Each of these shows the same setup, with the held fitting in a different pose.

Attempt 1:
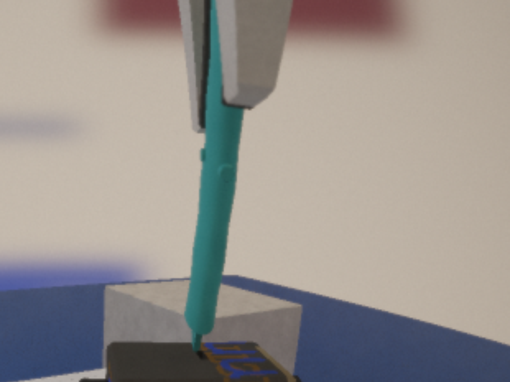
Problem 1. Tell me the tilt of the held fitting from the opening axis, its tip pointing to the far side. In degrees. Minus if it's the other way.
20.5
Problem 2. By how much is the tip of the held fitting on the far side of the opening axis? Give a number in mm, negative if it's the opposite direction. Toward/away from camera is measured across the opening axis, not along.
0.3
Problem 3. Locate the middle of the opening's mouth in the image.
[201, 354]
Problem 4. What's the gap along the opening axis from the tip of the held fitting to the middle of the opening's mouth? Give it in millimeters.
1.5 mm

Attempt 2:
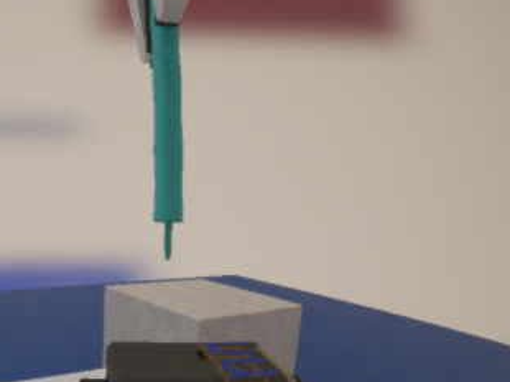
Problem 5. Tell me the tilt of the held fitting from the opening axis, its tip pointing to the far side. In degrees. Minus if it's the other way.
-6.0
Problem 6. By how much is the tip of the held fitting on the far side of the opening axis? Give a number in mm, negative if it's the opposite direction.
-2.4
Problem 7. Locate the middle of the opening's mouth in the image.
[201, 354]
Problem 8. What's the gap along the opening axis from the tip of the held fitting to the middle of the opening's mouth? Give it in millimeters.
19.0 mm

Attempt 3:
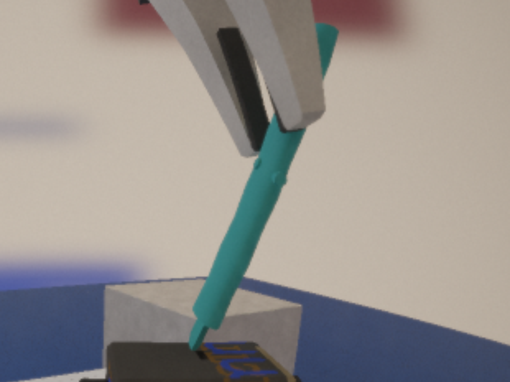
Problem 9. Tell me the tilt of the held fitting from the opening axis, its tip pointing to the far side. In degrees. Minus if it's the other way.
5.7
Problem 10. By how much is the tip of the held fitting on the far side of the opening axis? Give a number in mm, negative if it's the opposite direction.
2.4
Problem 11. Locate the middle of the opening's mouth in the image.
[201, 354]
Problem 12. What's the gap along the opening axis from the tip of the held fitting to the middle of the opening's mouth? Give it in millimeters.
0.7 mm

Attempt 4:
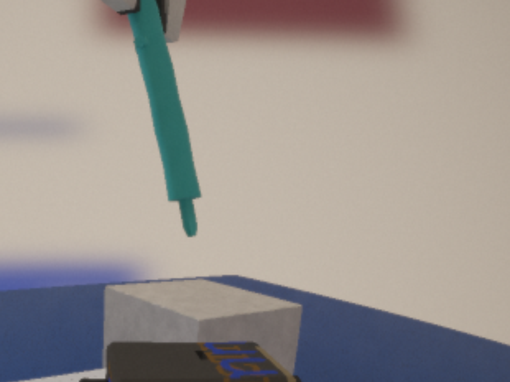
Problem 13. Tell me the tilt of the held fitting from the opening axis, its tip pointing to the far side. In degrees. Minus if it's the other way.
-2.6
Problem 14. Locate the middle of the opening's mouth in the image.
[201, 354]
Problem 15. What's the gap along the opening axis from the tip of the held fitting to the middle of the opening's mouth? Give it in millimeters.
23.5 mm

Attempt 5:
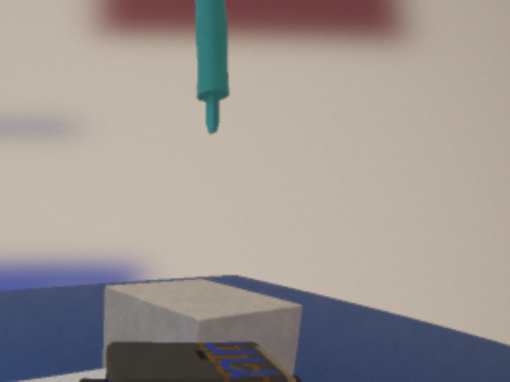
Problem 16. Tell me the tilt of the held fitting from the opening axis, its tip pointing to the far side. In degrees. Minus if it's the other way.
0.0
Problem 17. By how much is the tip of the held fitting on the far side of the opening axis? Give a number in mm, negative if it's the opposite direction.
0.0
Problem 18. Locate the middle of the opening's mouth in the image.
[201, 354]
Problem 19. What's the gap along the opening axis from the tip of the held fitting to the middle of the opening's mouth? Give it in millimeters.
43.5 mm

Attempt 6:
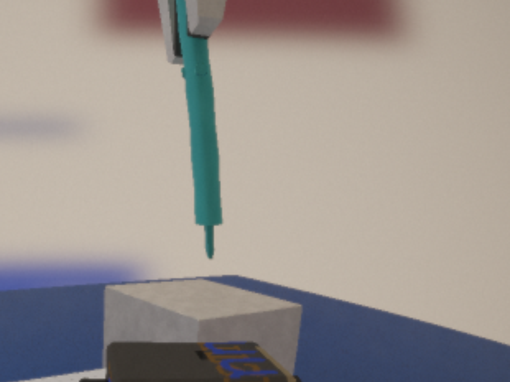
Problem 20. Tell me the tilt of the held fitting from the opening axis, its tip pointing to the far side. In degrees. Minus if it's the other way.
2.2
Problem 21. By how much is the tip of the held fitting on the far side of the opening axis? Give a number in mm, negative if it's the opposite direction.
7.6
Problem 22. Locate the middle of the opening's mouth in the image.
[201, 354]
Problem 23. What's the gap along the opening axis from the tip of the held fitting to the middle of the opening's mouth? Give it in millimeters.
18.6 mm

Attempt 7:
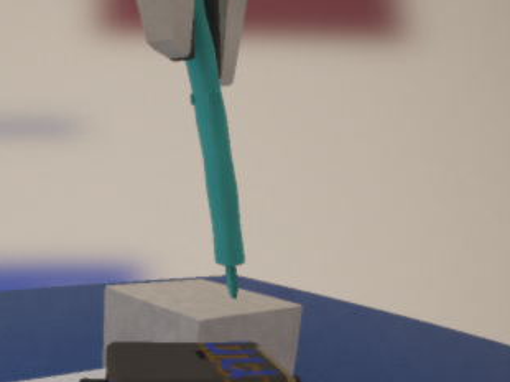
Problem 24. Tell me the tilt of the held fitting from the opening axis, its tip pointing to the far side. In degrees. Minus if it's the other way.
3.4
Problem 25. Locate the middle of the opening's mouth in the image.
[201, 354]
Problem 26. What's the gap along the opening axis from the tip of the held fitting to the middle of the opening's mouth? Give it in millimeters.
12.0 mm

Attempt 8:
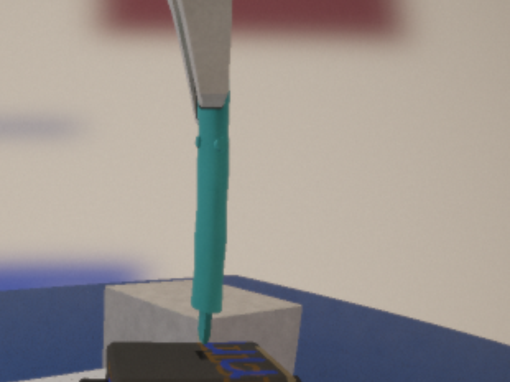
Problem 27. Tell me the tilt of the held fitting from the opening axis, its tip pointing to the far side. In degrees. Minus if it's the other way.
0.2
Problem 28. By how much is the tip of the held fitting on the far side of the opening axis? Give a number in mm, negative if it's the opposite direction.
-0.1
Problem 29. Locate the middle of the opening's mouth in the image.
[201, 354]
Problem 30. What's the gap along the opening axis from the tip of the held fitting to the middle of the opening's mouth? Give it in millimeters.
2.7 mm
